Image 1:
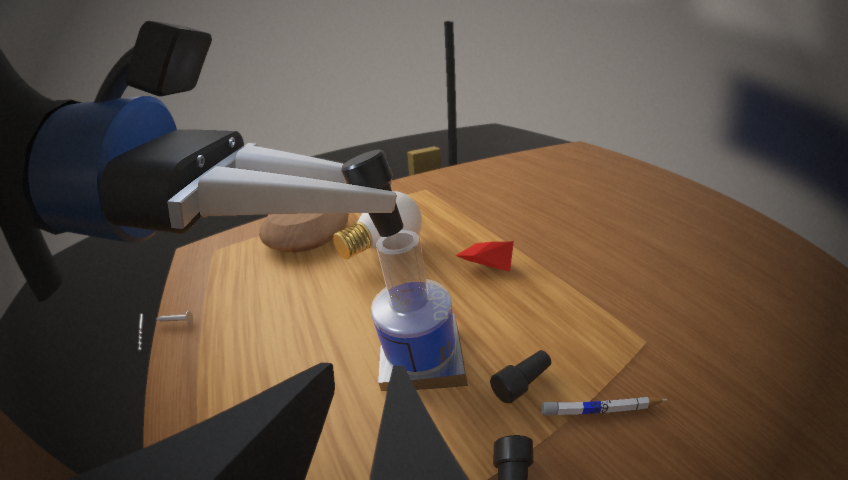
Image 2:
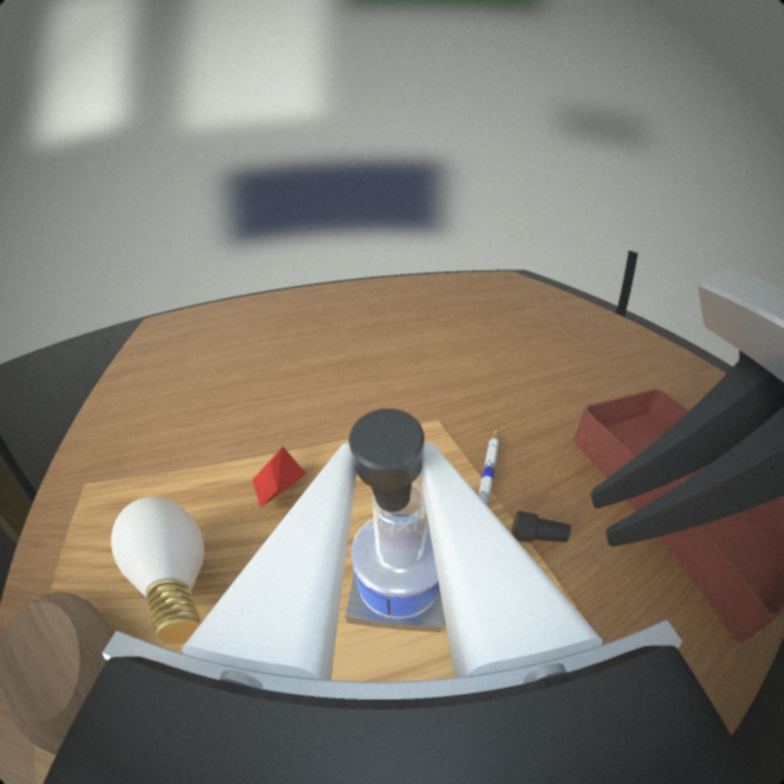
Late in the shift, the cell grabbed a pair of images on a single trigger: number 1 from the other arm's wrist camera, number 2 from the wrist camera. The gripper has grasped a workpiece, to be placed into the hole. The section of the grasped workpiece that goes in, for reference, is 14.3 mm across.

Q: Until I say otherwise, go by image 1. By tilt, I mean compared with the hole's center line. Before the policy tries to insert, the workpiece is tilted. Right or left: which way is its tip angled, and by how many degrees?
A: Right, 11 degrees
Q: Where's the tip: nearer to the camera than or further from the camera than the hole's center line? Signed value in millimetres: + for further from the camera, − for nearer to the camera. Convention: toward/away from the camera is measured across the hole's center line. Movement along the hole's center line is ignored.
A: 3.2
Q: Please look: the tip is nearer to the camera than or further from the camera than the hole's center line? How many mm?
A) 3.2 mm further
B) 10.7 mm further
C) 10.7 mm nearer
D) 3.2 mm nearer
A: A
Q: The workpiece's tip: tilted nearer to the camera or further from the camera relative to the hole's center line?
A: nearer
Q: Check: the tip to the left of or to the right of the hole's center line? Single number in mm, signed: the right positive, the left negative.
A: -1.9
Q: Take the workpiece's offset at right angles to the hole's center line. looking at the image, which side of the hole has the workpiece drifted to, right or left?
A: left
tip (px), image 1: [391, 229]
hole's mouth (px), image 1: [397, 240]
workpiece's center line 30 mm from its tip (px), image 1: [367, 172]
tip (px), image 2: [392, 496]
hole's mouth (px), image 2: [401, 499]
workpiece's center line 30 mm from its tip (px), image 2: [387, 449]
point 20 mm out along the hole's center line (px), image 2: [402, 463]
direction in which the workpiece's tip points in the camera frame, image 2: [0.05, 0.68, 0.73]
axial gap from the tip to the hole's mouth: 4.8 mm
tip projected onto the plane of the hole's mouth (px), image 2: [392, 504]
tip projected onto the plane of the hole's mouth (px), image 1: [393, 238]
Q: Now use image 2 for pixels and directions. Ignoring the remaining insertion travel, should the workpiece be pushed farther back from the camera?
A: Yes.
